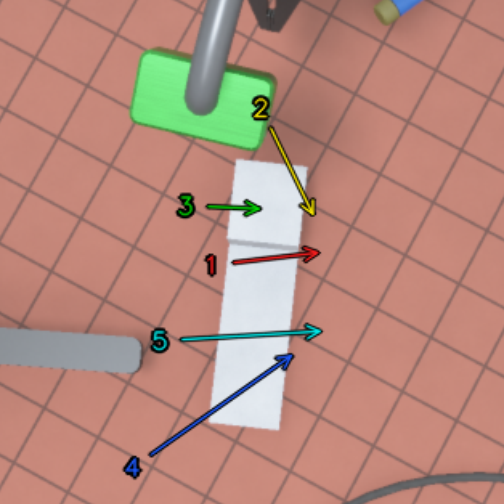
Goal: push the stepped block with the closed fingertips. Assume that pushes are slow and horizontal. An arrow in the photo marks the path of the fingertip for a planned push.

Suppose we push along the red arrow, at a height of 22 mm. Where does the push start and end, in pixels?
From (233, 262) to (317, 252)

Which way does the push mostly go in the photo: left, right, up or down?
right

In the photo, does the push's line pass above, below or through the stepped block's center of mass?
Through it

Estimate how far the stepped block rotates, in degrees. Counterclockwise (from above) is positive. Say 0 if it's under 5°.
0
